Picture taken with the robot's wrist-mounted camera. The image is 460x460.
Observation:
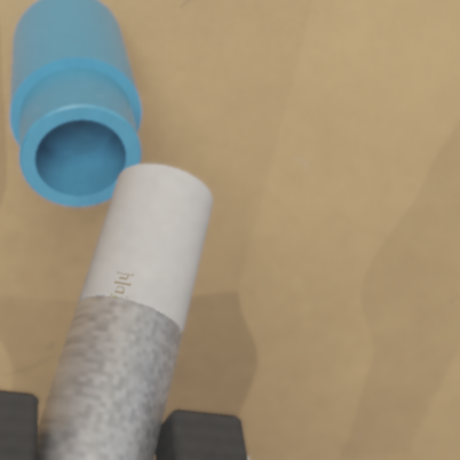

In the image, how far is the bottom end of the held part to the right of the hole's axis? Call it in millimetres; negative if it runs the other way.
12
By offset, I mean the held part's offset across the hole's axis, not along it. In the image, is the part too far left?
No
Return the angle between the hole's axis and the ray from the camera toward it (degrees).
33
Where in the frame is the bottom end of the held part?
(165, 190)
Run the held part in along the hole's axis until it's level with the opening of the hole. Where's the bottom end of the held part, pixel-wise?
(144, 116)
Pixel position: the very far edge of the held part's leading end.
(174, 216)
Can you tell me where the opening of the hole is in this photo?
(80, 159)
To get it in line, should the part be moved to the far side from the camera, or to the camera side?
To the far side from the camera, 6 mm.
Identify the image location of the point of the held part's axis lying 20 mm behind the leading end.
(130, 315)
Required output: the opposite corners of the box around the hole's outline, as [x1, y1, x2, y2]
[35, 119, 126, 195]
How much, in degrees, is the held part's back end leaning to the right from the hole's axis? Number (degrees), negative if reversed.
-24
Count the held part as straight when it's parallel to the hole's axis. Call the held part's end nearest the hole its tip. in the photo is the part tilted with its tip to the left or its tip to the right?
right
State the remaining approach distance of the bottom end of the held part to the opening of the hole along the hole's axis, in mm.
22 mm
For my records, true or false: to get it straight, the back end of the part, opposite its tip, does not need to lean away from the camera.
True
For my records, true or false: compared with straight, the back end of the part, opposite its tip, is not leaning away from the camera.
False
